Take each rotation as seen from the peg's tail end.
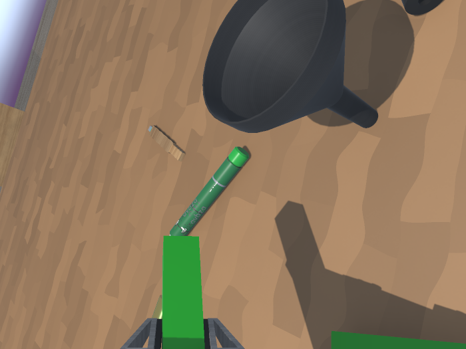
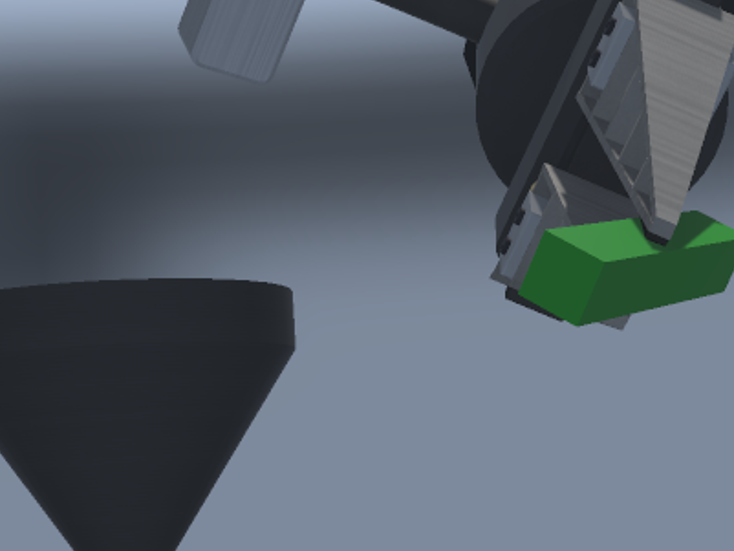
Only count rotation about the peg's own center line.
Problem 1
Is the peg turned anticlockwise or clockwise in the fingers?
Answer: Clockwise
